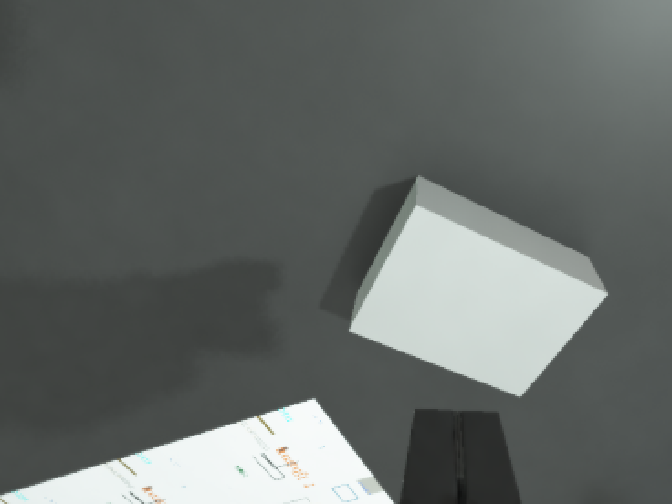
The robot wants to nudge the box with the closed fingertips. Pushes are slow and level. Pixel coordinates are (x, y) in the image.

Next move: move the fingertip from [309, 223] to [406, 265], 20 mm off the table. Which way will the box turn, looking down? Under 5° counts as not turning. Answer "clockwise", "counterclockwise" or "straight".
straight
